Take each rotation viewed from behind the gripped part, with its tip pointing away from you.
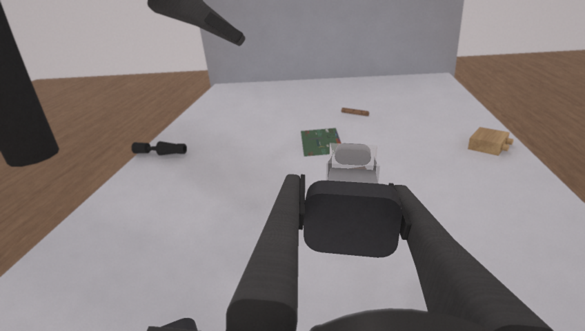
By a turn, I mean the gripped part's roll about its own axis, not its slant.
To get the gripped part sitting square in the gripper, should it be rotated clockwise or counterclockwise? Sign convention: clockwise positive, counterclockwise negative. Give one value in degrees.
6
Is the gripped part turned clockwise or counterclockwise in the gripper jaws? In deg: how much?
Counterclockwise, 6 deg
